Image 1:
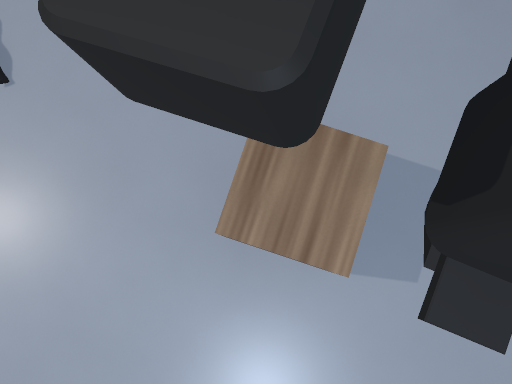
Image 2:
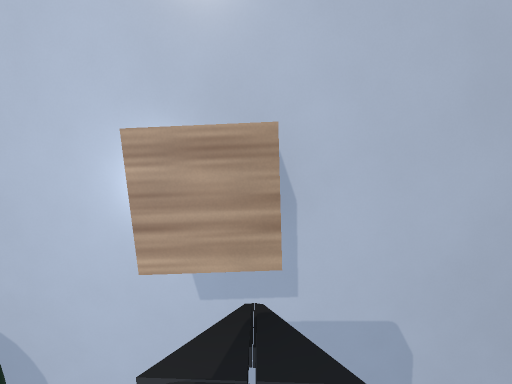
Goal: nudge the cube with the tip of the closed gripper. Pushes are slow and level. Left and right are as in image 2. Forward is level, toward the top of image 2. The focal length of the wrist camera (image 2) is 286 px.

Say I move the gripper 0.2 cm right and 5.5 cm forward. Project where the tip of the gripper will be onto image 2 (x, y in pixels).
(258, 189)

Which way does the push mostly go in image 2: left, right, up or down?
up

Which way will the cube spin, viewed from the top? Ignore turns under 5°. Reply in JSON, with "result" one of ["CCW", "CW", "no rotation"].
{"result": "CCW"}

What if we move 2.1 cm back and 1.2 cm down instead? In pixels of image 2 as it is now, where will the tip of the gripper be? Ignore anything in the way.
(254, 334)
